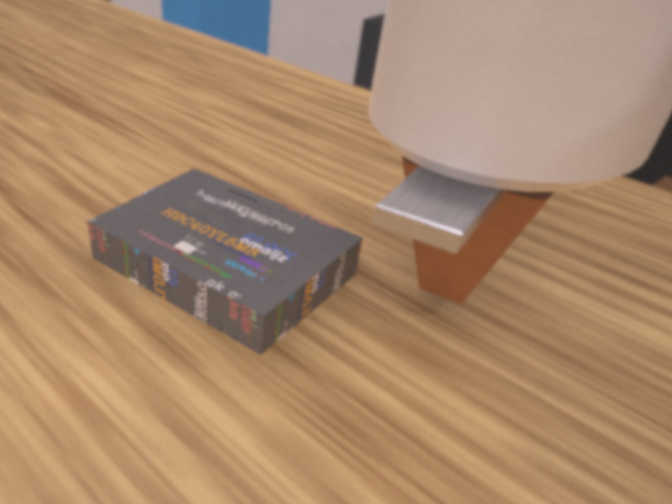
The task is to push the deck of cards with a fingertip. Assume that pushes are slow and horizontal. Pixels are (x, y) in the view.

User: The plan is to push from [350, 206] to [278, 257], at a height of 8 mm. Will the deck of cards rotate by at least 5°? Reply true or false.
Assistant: true
